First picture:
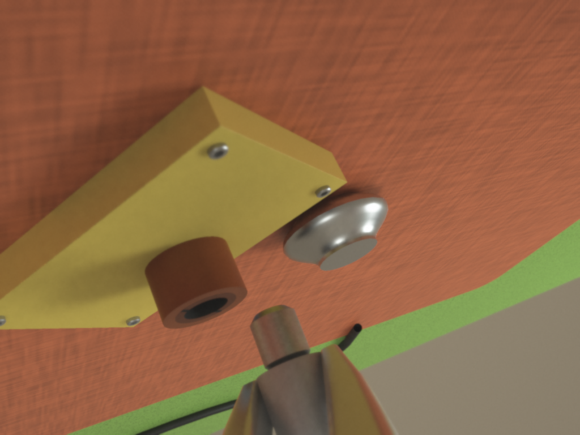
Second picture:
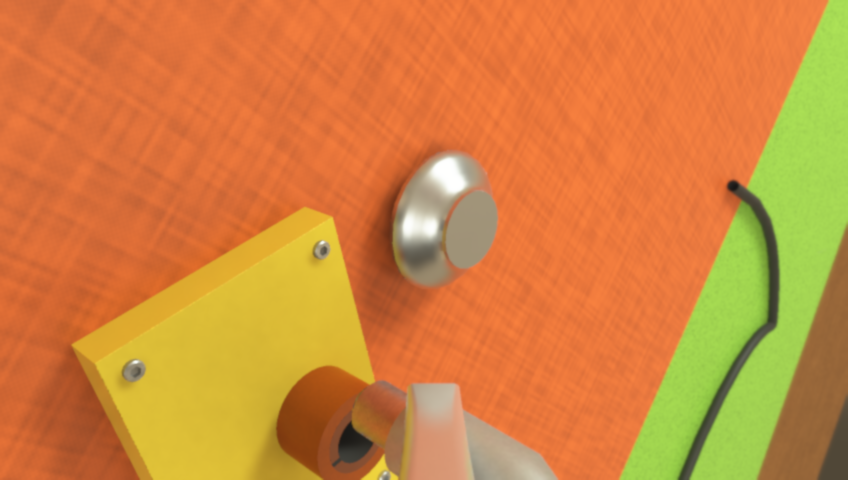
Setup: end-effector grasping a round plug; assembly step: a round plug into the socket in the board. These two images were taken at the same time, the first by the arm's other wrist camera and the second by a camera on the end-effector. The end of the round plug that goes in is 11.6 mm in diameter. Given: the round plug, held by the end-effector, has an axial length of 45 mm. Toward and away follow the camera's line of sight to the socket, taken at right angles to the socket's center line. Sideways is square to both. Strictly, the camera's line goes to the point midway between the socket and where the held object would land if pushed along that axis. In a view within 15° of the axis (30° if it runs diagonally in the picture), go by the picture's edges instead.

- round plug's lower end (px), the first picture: (269, 311)
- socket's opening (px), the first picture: (206, 308)
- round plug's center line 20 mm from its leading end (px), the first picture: (299, 390)
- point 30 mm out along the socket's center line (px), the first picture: (248, 417)
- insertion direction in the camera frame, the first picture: [-0.40, -0.84, 0.37]
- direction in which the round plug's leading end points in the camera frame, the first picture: [-0.36, -0.86, 0.36]
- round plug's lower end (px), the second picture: (367, 403)
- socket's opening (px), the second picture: (358, 438)
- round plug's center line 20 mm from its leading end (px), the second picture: (439, 448)
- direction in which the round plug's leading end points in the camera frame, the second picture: [-0.72, -0.30, 0.63]
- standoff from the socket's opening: 10.5 mm
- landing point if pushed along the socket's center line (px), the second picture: (334, 383)
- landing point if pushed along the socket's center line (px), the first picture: (253, 274)

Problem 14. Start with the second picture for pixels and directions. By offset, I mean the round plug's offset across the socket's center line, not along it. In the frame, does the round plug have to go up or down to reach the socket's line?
It has to go down in the frame.

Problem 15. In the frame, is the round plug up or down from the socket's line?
It's up from the line in the frame.

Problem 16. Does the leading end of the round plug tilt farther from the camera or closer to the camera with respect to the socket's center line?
closer

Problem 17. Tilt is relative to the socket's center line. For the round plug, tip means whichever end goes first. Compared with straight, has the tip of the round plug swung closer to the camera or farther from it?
closer

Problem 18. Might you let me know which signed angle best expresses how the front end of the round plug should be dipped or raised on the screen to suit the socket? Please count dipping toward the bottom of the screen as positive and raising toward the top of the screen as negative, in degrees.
+2°

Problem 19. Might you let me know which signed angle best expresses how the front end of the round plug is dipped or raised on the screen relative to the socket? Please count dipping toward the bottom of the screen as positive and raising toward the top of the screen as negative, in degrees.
-2°

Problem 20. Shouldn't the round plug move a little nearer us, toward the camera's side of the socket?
No

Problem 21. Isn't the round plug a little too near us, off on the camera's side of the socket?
Yes

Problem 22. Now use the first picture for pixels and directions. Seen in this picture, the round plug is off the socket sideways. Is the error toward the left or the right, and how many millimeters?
Toward the right, 14.4 mm

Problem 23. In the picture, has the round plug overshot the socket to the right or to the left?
It has overshot to the right.
